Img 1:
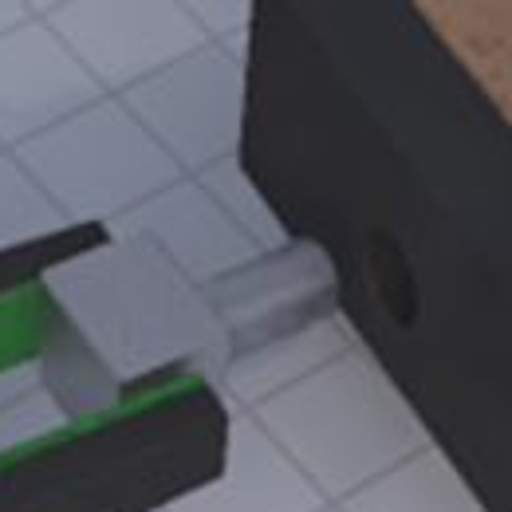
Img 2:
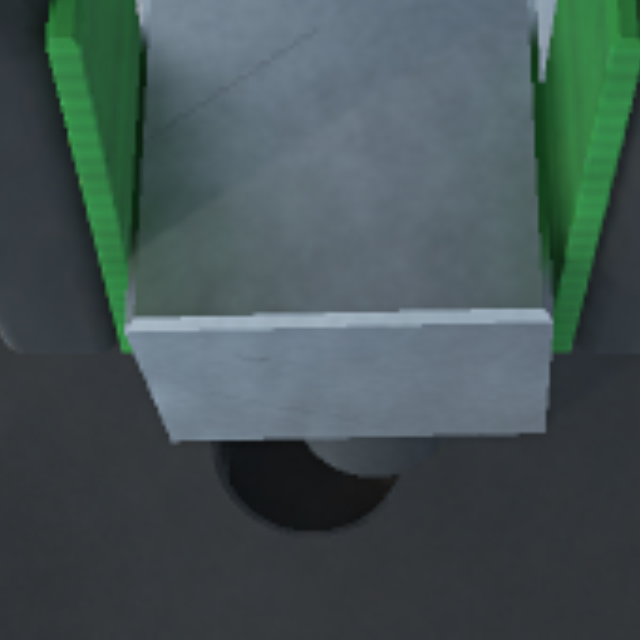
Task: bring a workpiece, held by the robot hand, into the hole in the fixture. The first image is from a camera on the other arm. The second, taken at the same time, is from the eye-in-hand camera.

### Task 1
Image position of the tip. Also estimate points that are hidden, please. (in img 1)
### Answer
(316, 277)

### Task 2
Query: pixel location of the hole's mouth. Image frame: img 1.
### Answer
(389, 279)

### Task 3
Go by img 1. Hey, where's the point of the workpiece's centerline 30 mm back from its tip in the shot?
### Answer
(128, 360)

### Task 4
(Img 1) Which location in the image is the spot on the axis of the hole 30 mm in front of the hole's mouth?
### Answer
(196, 356)

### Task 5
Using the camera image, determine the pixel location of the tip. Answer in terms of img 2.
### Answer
(375, 397)

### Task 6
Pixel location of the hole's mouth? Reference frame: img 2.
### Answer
(312, 439)

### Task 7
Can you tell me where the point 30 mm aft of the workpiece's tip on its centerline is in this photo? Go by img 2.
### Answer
(347, 201)

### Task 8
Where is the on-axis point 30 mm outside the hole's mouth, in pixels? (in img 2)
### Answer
(304, 251)

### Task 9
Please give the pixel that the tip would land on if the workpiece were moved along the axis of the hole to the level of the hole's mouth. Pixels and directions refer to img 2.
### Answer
(373, 446)

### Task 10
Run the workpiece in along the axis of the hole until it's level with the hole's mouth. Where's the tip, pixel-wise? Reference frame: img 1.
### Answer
(373, 255)

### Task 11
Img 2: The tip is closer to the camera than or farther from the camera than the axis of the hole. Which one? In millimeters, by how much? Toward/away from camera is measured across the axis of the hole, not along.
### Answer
closer, 1 mm

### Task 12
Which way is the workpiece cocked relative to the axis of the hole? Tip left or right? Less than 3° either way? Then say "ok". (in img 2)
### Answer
right

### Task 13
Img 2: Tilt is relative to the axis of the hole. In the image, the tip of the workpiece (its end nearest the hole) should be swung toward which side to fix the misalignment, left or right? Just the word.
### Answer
left

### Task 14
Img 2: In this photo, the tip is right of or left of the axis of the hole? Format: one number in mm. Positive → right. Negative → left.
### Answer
4

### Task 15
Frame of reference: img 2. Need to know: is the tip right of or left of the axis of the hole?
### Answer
right

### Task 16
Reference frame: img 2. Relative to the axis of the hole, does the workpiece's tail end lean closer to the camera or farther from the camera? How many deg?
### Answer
closer, 2°

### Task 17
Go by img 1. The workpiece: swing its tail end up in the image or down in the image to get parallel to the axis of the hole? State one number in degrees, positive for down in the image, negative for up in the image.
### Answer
-2

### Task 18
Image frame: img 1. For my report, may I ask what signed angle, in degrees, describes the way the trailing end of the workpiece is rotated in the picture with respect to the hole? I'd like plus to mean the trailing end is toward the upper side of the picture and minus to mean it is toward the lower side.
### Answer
-2°
